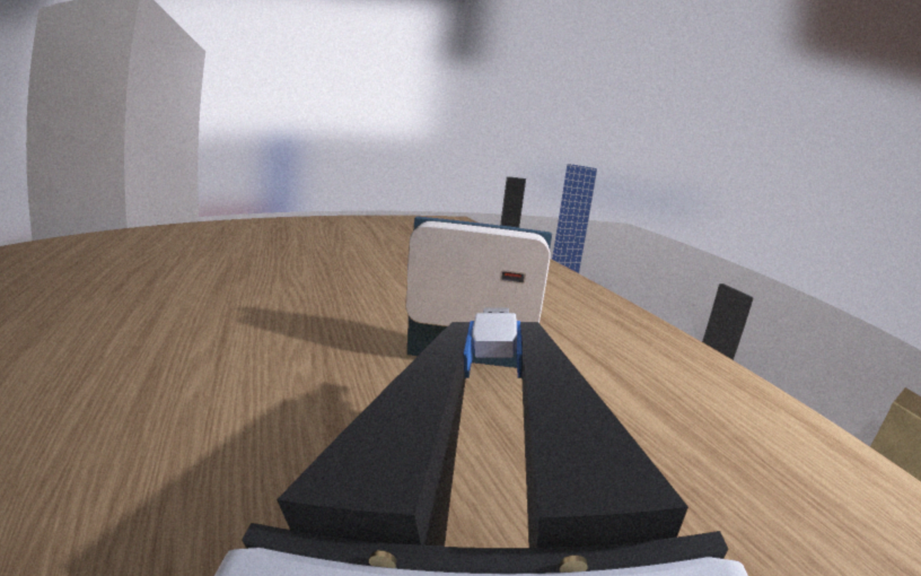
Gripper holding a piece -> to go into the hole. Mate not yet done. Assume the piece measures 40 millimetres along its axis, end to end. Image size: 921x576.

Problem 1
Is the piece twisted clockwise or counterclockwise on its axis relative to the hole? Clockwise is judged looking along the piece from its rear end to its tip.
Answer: counterclockwise
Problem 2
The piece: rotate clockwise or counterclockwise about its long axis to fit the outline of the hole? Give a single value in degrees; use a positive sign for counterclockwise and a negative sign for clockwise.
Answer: -7.4
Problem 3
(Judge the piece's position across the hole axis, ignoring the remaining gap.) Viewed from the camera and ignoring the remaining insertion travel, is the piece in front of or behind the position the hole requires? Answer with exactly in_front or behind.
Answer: behind
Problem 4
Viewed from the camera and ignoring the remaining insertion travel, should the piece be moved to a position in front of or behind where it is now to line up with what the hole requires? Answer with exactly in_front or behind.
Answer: in_front
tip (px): [496, 312]
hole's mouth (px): [512, 277]
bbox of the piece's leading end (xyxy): [483, 307, 509, 316]
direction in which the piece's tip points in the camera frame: [0.00, -0.38, 0.92]
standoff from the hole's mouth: 44.8 mm
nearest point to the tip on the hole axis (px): [514, 304]
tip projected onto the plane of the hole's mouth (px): [498, 283]
